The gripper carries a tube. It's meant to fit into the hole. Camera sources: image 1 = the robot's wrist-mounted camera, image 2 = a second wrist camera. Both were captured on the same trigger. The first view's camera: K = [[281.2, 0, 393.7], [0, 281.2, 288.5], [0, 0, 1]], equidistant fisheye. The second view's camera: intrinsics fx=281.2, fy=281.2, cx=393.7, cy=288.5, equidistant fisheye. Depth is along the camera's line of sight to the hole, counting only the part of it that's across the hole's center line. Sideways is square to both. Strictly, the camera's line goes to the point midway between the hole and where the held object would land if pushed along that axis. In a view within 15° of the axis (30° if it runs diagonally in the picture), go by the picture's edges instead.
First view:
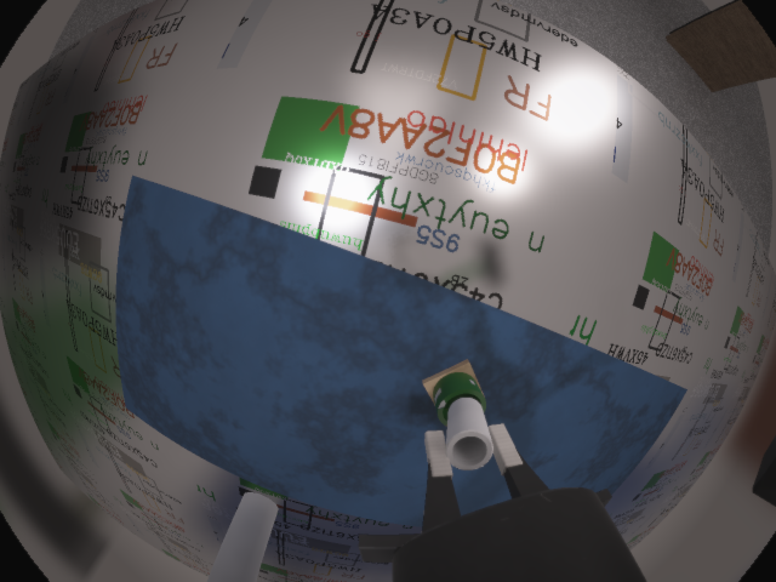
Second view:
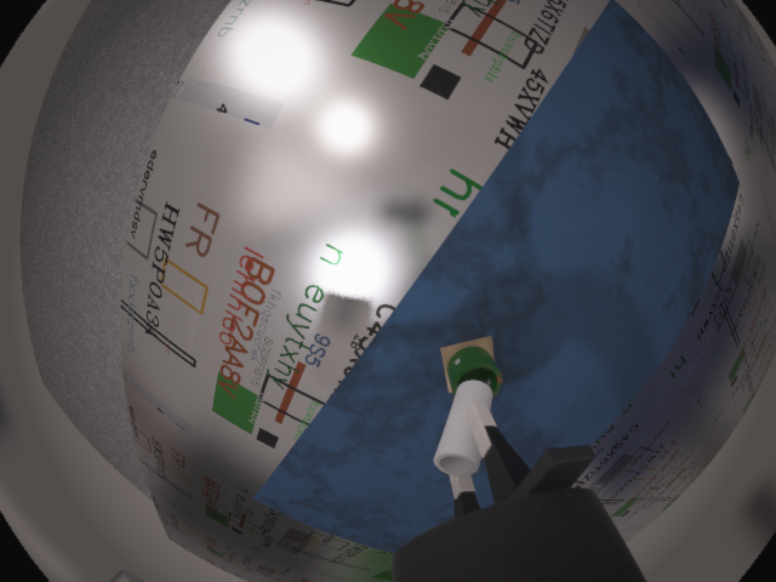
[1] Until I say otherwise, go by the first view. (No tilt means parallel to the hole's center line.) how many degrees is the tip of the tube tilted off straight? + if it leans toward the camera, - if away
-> -21.3°
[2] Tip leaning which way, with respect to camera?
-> Away from the camera.
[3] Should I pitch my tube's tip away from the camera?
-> No.
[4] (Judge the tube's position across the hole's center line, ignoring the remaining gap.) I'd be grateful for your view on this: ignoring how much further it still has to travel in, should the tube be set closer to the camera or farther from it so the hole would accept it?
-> farther
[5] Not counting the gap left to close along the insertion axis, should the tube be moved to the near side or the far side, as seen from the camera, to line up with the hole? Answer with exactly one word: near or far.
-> far
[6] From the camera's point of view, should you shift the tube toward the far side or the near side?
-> The far side
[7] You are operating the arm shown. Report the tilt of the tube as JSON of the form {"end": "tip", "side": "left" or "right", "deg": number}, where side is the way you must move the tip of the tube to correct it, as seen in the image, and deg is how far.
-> {"end": "tip", "side": "left", "deg": 5.0}
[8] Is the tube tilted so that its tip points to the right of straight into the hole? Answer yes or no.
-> yes
